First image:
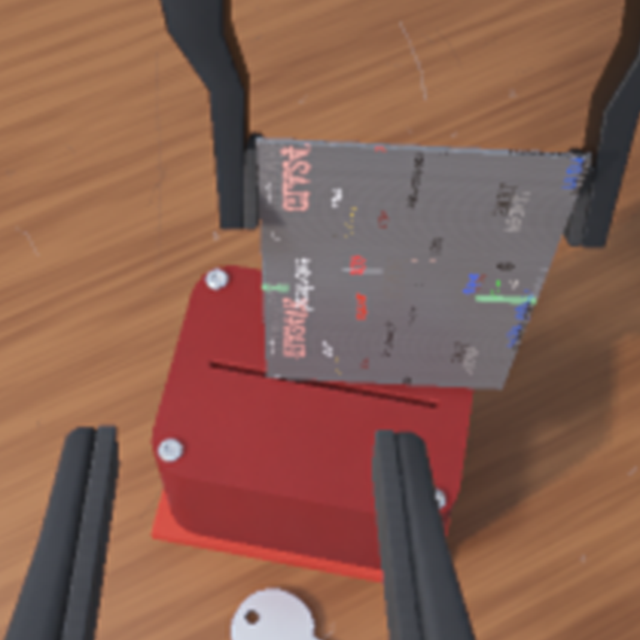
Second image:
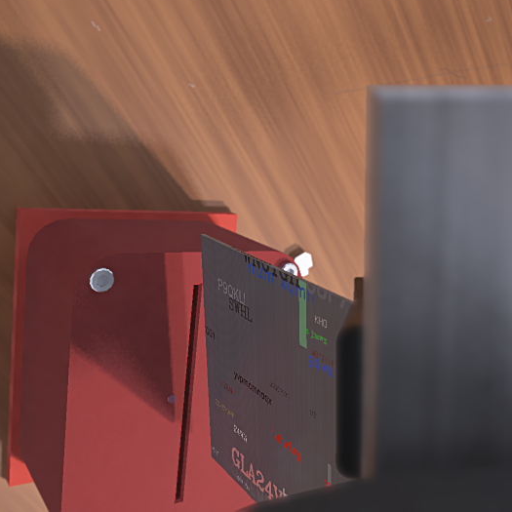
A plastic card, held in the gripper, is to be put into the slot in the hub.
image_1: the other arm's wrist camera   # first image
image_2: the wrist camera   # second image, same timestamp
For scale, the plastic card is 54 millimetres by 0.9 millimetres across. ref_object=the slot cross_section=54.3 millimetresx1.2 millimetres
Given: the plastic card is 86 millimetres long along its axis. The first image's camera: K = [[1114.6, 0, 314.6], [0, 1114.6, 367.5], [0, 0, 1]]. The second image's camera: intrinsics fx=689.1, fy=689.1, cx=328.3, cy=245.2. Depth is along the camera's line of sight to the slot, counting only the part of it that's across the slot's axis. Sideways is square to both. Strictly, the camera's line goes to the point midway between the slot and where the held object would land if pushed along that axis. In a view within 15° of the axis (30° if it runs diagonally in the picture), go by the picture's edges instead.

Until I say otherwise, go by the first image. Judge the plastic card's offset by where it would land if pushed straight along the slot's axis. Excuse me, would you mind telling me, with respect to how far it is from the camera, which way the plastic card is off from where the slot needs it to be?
Too near the camera
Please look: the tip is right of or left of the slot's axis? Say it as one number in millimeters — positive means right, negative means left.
13.9
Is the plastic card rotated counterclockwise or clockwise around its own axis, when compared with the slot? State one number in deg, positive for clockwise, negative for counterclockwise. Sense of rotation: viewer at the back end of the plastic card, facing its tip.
-8
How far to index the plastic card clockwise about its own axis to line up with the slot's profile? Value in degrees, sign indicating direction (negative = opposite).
8
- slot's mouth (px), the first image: (323, 383)
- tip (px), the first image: (384, 382)
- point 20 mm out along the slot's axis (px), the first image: (326, 343)
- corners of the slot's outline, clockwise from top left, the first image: (216, 361), (433, 400), (432, 405), (215, 366)
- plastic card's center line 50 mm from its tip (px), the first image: (403, 266)
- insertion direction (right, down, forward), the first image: [-0.02, 0.45, 0.89]
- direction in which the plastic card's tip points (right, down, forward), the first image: [-0.02, 0.45, 0.89]
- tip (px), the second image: (207, 349)
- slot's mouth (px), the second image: (187, 396)
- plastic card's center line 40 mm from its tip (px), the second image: (304, 422)
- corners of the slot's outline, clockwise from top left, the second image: (194, 290), (199, 289), (181, 495), (176, 497)
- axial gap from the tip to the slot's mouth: 7.2 mm
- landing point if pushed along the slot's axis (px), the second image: (194, 339)
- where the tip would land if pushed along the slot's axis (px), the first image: (381, 395)
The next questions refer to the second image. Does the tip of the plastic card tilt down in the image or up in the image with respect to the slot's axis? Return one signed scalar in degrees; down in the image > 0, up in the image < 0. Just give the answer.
0
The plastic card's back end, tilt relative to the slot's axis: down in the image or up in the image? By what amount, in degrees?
0°
